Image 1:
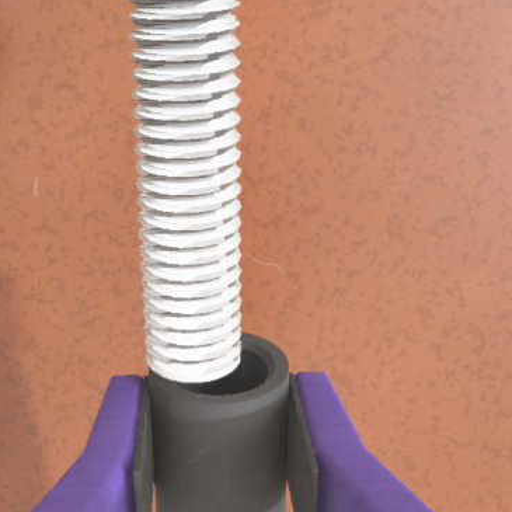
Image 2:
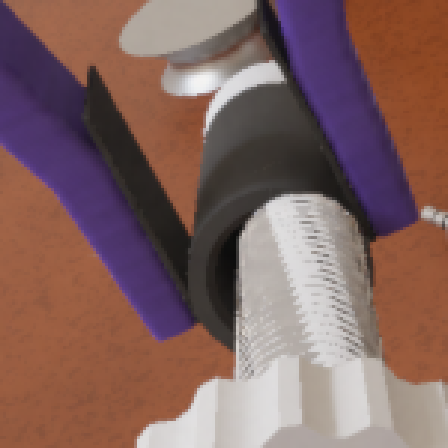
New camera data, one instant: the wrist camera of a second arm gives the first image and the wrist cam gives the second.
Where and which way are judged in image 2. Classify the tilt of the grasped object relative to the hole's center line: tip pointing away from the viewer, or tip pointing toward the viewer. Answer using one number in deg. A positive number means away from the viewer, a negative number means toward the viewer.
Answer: 0
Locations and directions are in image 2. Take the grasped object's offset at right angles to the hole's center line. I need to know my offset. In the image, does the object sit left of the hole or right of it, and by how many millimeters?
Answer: Right of it, 2.7 mm
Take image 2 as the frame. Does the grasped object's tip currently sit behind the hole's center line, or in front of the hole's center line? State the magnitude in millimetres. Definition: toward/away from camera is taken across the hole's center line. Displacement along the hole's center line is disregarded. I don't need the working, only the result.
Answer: in front, 4.2 mm
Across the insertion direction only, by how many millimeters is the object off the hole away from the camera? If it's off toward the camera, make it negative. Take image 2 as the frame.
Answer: -4.2 mm
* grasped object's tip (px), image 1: (193, 359)
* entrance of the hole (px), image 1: (218, 364)
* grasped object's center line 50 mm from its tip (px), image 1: (184, 55)
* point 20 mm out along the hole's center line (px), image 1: (216, 256)
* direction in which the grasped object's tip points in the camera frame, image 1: [0.04, 0.92, 0.39]
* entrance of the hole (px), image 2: (280, 277)
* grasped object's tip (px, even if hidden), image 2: (301, 251)
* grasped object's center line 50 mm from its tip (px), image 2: (312, 413)
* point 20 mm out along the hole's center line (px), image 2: (282, 333)
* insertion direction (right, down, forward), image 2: [0.03, -0.26, 0.97]
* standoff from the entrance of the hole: 2.7 mm
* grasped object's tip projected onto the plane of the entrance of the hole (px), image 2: (300, 245)
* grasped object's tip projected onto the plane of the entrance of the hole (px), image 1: (193, 373)
